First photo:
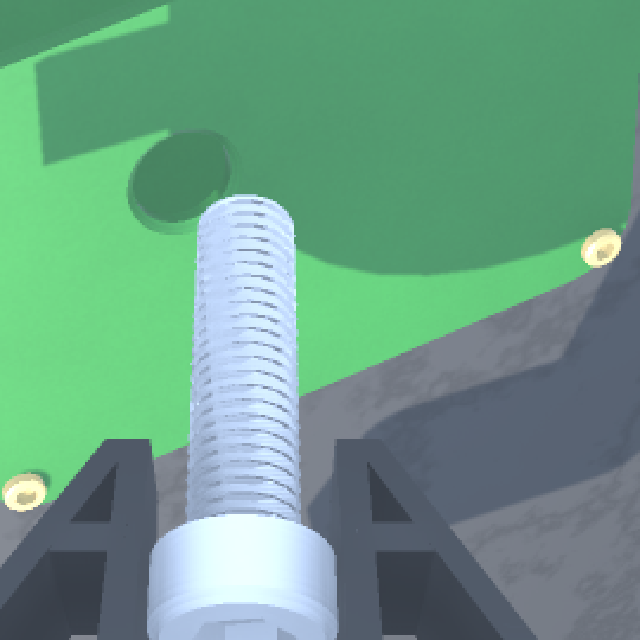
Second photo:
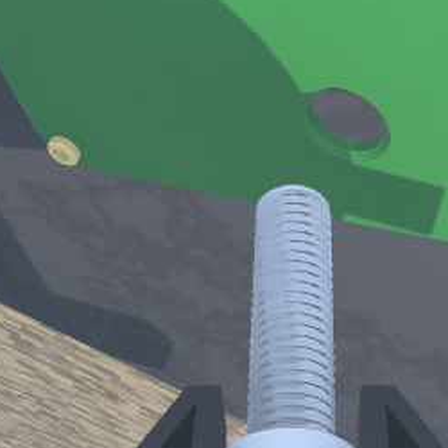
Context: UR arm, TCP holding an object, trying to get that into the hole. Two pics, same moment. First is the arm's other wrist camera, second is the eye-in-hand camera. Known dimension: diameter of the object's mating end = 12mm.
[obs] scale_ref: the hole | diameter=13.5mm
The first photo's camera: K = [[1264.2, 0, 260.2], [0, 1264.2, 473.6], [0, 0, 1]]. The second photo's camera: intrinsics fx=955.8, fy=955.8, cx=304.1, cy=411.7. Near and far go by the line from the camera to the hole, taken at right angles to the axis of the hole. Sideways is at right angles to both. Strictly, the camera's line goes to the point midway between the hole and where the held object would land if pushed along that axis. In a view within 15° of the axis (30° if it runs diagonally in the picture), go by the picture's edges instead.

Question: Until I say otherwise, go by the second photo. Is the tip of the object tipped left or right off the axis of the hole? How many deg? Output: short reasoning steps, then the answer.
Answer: Tip at x=293, y=210
30 mm back along its center line: x=291, y=366
If it were straight, that would be at x=215, y=369
The difference has a component of 65.4 px right
At about 7.08 px/mm, that's 65.4 / 7.08 = 9.2 mm
Its back end leans asin(9.2 / 30) = 18° that way, so its tip points left
Answer: 18° left
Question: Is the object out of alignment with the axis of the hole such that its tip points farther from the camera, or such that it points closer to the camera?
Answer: Farther
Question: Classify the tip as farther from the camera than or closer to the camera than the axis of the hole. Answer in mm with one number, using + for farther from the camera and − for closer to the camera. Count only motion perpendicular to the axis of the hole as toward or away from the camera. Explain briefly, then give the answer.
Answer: The second photo: tip at x=293, y=210, hole at x=343, y=125
The first photo: tip at x=245, y=228, hole at x=185, y=183
Let g be the gap along the axis, d the offset away from the second photo's camera, and s the offset to the right in the second photo
s ≈ -1.3 mm
In the second photo it looks 14.8 mm out along the axis: 0.78 g + 0.63 d = 14.8
In the first photo it looks 8.2 mm out along the axis: 0.62 g - 0.61 d - 0.49 s = 8.2
Solving: g = 15.9 mm, d = 3.8 mm
Answer: 3.8
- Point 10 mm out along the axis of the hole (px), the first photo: x=212, y=227
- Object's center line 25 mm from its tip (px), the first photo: x=244, y=394
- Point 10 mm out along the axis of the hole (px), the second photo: x=320, y=172
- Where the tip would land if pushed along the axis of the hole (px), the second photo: x=329, y=135
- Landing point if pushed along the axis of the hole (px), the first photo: x=201, y=157
